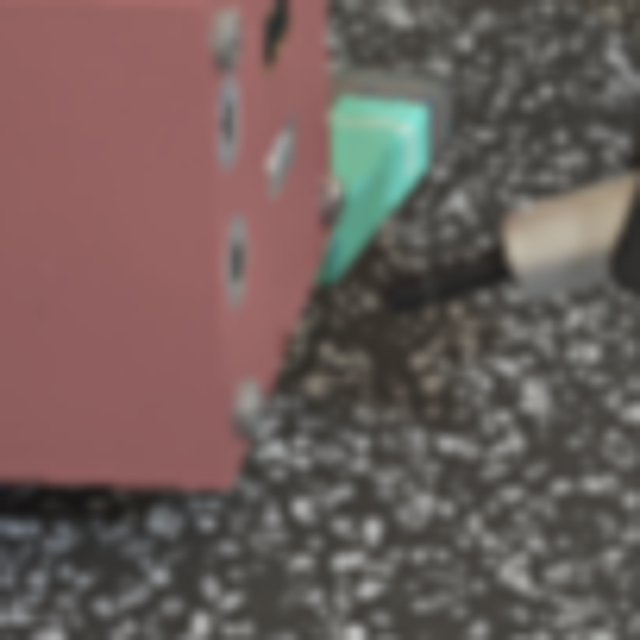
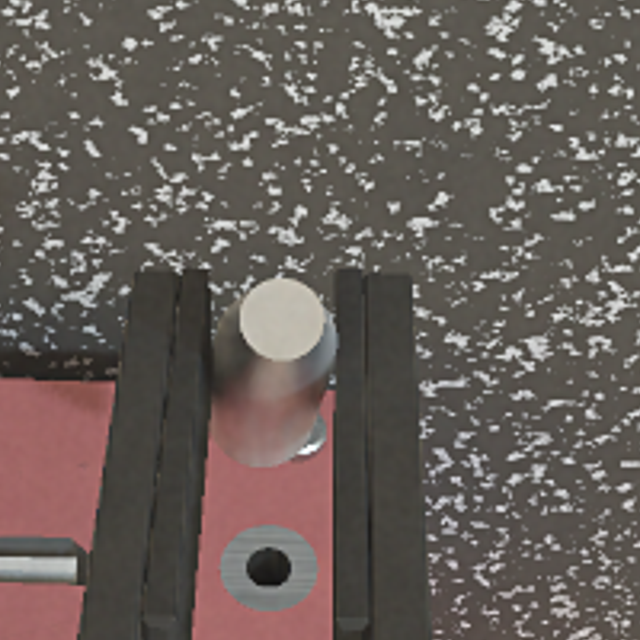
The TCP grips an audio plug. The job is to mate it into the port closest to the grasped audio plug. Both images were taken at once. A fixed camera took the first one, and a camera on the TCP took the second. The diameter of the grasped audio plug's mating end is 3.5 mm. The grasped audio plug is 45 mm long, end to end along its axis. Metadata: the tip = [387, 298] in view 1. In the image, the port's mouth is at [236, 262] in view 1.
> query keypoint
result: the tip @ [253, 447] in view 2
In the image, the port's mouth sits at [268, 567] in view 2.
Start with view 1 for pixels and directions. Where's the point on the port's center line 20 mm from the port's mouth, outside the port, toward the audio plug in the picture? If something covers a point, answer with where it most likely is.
[451, 270]
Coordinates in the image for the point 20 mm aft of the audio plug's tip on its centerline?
[584, 238]
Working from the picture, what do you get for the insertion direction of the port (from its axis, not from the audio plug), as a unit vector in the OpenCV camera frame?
[-1.00, -0.04, 0.09]
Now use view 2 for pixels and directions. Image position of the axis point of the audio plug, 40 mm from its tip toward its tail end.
[278, 335]
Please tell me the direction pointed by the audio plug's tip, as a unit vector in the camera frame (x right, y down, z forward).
[-0.06, 0.30, 0.95]
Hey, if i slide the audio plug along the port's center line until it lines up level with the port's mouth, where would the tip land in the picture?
[251, 528]
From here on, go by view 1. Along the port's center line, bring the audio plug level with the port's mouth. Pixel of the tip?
[242, 292]
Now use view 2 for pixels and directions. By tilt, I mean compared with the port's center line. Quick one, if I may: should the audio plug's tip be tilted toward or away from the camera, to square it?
Toward
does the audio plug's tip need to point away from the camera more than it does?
no
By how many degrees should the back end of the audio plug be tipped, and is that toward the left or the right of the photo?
2°, toward the left.
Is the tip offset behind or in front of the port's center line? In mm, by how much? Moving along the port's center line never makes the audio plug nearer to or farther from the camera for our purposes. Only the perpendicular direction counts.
Behind, 4 mm
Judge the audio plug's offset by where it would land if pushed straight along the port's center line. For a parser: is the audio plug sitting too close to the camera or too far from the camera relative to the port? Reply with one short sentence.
It is too far from the camera.
